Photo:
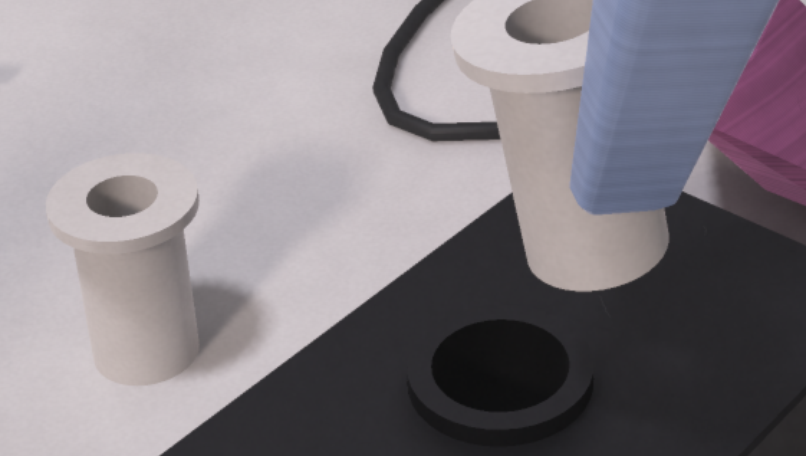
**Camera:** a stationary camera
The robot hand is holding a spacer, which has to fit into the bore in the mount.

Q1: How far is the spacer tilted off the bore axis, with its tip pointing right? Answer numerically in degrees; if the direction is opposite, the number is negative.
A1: 10
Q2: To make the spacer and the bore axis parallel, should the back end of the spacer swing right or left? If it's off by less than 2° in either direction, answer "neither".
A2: Right
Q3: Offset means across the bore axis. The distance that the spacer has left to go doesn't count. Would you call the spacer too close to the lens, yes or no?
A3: Yes
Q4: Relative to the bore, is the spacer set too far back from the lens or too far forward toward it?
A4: Too far forward toward the lens, 1.2 mm.
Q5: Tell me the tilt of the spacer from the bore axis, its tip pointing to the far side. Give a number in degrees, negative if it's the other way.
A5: -1
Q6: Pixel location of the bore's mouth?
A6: x=500, y=364
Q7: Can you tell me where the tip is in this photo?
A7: x=597, y=245
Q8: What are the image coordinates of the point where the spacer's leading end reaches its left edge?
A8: x=526, y=255
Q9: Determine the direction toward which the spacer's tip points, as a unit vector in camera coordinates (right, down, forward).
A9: [0.17, 0.83, 0.53]
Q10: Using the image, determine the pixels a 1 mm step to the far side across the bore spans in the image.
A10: 6.2
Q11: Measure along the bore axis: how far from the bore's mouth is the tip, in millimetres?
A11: 17.2 mm
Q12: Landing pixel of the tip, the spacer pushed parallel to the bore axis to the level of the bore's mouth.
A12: x=594, y=372
